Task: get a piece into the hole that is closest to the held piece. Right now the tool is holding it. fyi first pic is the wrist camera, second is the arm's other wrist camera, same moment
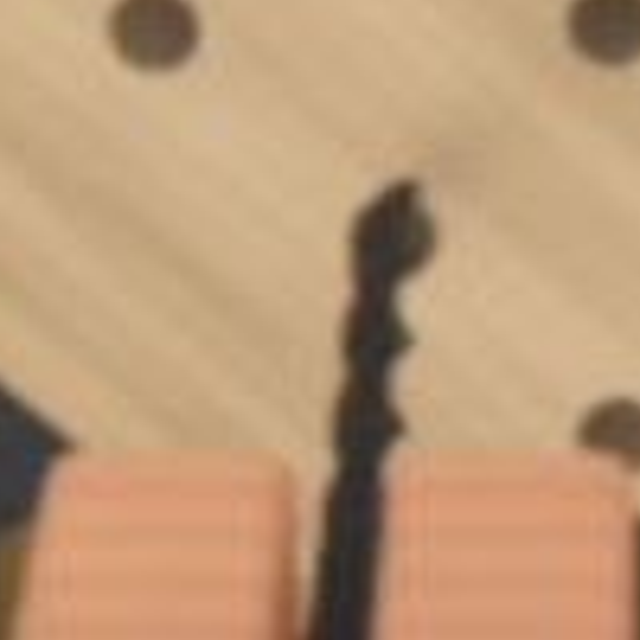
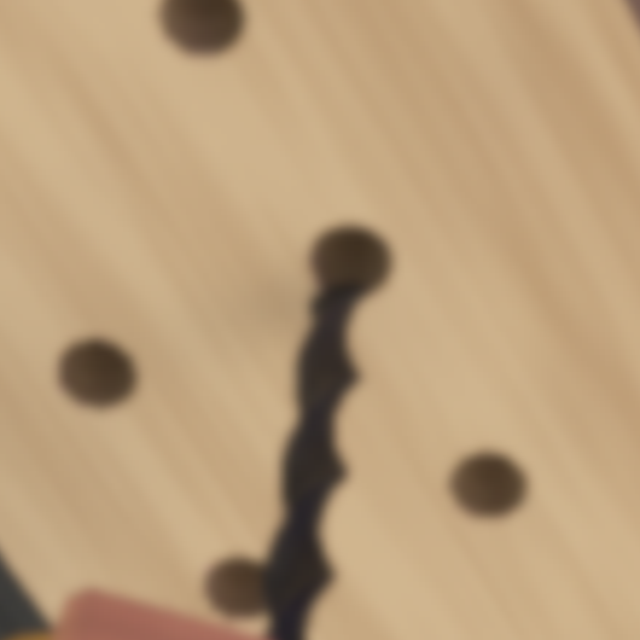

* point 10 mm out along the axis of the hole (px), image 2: x=337, y=377
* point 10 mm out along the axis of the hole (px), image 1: x=381, y=338
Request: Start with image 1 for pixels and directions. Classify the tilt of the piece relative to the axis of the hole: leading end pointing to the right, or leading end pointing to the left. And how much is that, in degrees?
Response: 1° left
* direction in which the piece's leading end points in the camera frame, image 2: [0.04, -0.65, 0.76]
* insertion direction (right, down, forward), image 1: [0.00, -0.52, 0.85]
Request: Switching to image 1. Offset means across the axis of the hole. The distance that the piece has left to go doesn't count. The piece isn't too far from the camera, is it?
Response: No, it isn't.
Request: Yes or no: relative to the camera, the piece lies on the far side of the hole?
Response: No
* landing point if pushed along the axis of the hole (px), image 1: x=392, y=199
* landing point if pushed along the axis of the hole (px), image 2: x=339, y=295
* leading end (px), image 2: x=339, y=297
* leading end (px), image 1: x=391, y=201
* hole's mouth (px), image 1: x=393, y=240
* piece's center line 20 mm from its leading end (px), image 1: x=372, y=404
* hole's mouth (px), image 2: x=351, y=262
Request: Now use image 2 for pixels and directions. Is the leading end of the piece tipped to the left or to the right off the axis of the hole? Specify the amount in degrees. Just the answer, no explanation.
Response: 1° right
